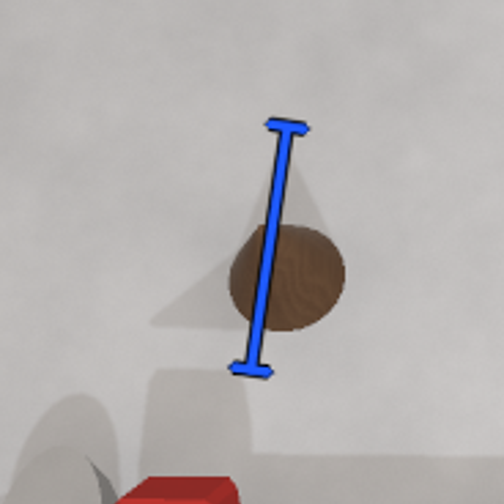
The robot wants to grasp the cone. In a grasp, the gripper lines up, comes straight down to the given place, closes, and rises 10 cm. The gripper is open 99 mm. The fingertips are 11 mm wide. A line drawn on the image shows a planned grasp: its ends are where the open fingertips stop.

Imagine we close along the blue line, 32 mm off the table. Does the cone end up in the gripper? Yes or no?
Yes
